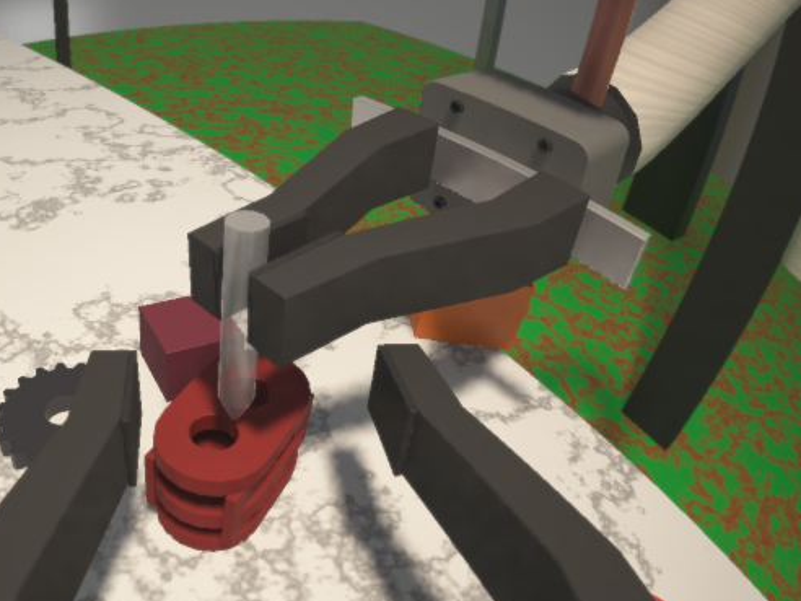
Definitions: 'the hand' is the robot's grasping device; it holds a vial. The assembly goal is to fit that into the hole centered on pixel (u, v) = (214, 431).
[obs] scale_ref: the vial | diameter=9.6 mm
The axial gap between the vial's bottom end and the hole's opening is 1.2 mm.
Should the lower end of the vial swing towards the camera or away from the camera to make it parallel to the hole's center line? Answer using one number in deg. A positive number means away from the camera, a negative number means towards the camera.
-1
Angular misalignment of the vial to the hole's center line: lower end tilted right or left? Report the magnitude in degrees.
1° right
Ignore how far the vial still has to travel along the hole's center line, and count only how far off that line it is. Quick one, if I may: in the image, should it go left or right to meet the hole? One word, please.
left
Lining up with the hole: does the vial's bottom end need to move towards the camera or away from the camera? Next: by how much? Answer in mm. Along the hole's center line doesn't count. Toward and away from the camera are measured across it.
5 mm towards
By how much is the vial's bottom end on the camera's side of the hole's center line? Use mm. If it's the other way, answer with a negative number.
-5
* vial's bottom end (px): [234, 417]
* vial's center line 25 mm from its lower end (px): [239, 346]
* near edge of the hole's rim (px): [212, 449]
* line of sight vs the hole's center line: 43°
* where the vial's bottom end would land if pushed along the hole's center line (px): [234, 420]
